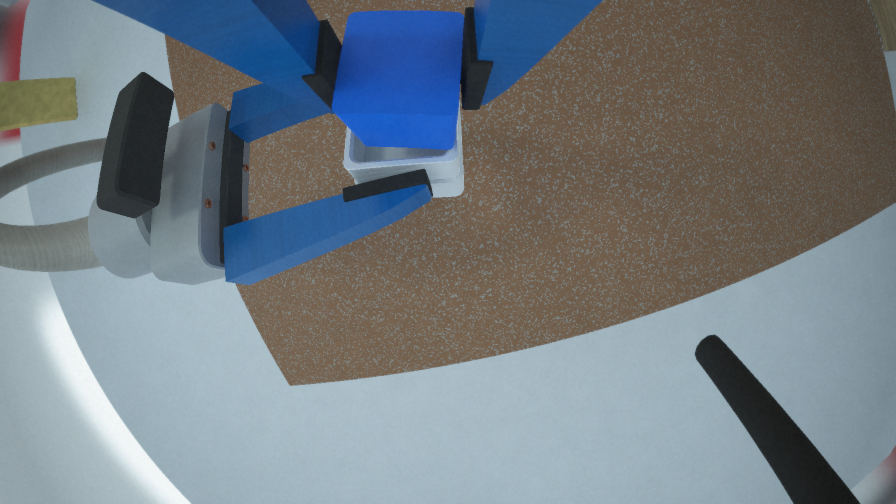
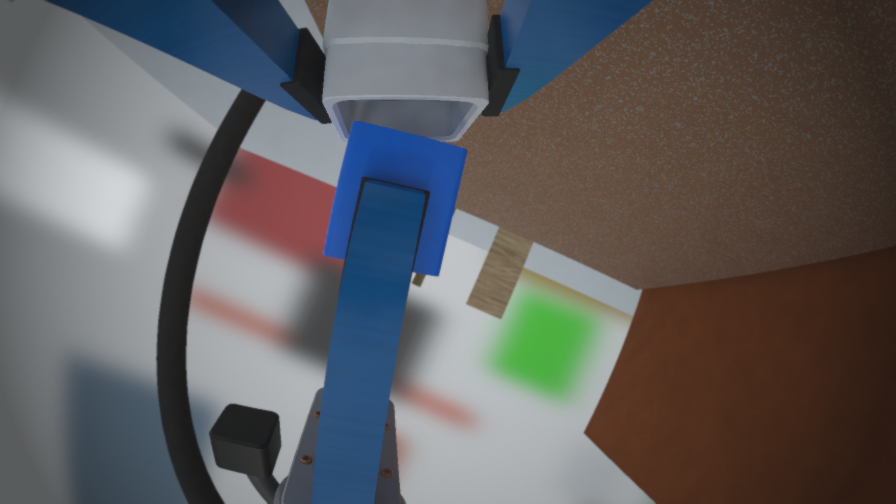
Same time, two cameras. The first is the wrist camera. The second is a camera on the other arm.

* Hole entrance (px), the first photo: [400, 115]
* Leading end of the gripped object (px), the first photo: [411, 105]
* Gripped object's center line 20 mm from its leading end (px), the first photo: [406, 86]
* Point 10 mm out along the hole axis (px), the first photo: [395, 102]
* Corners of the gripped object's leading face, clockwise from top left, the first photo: [372, 65], [459, 68], [453, 150], [362, 146]
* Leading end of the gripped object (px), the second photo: [404, 143]
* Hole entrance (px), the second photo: [402, 123]
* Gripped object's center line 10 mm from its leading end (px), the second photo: [397, 170]
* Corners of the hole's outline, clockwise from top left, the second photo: [334, 102], [476, 103], [450, 139], [349, 140]
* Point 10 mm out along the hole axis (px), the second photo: [402, 150]
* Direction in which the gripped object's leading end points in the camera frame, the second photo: [0.22, -0.97, -0.09]
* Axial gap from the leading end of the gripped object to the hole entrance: 6 mm
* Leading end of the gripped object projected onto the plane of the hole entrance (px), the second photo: [404, 128]
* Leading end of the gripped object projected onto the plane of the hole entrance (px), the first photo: [413, 112]
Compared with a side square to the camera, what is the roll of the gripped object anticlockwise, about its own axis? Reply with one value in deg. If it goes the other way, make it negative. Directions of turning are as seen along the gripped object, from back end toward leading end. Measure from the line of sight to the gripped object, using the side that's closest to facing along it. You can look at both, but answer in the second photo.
-6
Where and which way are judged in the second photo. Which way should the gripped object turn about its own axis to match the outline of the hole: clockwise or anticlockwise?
Anticlockwise
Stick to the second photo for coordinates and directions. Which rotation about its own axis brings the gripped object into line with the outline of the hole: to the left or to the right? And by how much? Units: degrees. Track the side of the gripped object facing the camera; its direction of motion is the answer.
Left, 6 deg
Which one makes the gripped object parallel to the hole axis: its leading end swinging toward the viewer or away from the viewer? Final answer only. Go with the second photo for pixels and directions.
Away
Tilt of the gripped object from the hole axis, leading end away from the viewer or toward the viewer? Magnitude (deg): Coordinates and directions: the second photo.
Toward, 4 deg
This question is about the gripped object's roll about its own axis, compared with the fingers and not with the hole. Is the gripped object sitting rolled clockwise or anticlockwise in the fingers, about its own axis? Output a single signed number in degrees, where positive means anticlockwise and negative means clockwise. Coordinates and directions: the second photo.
-6
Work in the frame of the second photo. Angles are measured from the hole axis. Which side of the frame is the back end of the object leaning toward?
Left
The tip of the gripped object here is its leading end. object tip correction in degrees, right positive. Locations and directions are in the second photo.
-14
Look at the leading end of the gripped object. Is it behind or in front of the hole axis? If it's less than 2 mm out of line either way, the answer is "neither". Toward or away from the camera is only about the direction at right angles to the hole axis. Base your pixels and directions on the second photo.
Behind
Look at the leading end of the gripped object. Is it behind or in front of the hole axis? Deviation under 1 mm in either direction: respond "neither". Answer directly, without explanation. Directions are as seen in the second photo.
Behind
